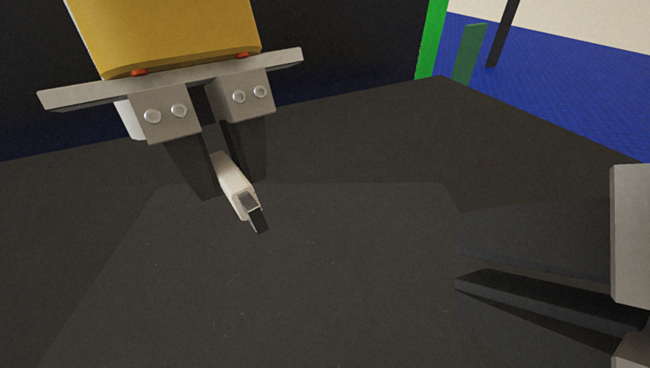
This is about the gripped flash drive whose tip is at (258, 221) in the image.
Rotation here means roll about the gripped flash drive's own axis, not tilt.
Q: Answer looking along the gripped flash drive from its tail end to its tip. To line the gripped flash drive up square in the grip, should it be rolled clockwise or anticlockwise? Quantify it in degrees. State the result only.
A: anticlockwise, 7°
